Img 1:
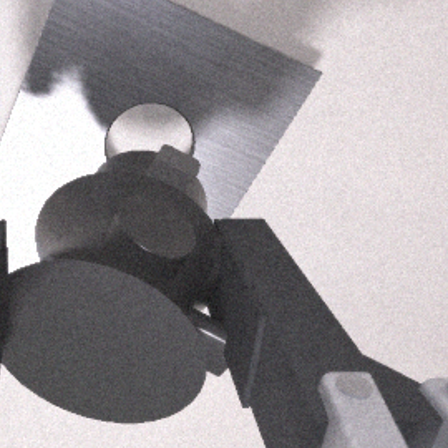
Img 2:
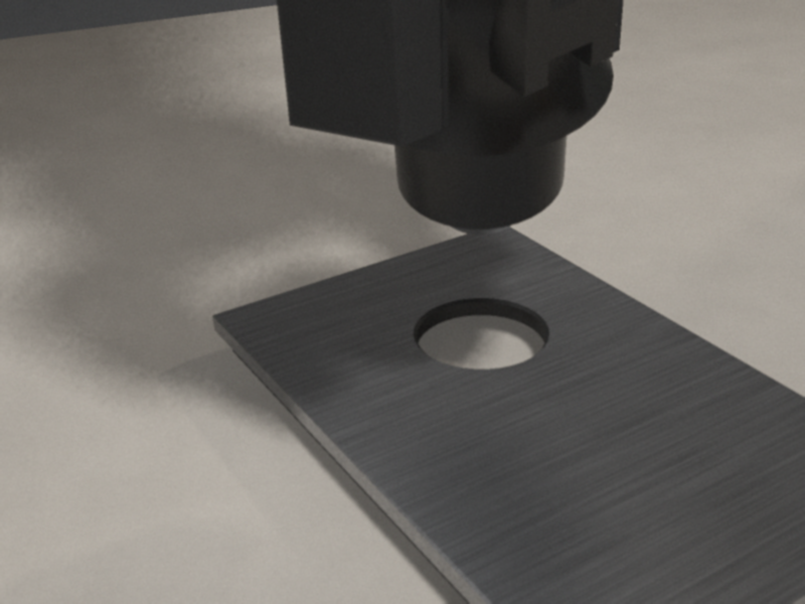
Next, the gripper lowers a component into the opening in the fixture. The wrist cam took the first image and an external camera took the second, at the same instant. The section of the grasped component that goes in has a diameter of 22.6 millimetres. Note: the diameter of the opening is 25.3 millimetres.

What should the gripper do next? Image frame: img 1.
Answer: Tilt the component's back end 15.6 degrees to the right and 5.6 degrees nearer to the camera, pivoting on its leading end. Then slide it straight in.
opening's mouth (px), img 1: (149, 146)
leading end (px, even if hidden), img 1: (152, 186)
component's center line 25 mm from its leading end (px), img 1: (130, 245)
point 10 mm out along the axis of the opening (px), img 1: (151, 160)
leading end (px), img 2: (480, 206)
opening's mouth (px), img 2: (481, 331)
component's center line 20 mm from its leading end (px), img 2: (479, 117)
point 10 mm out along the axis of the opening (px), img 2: (480, 286)
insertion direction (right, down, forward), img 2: [0.04, 0.87, 0.50]
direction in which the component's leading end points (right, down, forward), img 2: [0.06, 0.69, 0.72]
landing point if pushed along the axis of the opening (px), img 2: (480, 332)
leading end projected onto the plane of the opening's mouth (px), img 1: (147, 147)
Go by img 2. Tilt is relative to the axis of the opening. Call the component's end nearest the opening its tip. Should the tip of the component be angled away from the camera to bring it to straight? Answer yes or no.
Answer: no
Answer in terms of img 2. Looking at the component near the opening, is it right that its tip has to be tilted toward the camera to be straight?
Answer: Yes
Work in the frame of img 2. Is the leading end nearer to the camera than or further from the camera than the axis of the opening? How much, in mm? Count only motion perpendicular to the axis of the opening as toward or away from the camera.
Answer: 0.4 mm nearer
